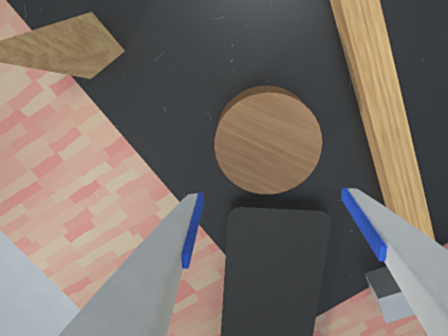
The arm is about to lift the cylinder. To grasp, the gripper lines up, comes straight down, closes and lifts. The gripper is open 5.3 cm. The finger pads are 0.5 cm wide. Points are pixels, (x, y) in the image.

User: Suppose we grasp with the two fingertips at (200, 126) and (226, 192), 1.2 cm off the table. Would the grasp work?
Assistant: No
